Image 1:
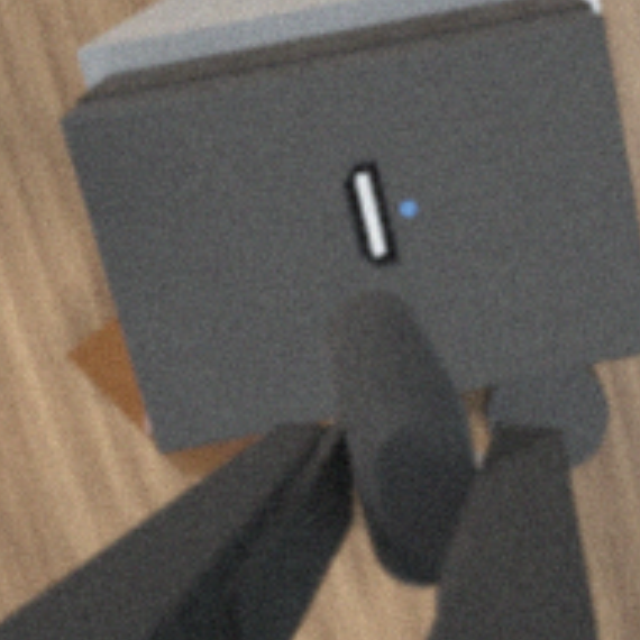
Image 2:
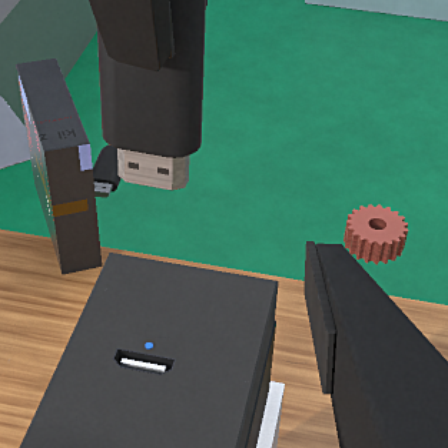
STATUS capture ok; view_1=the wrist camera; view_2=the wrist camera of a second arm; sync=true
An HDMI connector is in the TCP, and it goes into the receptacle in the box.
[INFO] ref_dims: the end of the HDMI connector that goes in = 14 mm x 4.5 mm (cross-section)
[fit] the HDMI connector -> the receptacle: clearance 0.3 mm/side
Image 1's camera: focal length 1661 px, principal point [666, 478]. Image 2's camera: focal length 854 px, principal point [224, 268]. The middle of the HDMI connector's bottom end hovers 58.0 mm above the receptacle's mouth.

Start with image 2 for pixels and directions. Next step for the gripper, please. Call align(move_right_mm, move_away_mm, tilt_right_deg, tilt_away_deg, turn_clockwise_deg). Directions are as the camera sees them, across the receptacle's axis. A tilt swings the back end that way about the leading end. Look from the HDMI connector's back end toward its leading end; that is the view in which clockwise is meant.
align(-4.0, 1.4, -2, -6, -3)
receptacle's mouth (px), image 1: [370, 215]
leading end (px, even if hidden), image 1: [372, 360]
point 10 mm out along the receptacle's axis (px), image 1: [369, 230]
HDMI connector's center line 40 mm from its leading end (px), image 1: [417, 476]
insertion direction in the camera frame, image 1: [-0.16, -0.34, 0.93]
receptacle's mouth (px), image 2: [143, 362]
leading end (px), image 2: [152, 181]
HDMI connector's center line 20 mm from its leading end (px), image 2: [151, 89]
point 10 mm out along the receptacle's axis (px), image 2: [141, 335]
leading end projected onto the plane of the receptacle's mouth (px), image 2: [159, 365]
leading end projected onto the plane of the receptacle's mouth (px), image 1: [376, 245]
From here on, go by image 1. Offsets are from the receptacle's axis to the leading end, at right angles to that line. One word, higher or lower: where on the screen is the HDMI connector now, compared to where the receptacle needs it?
lower
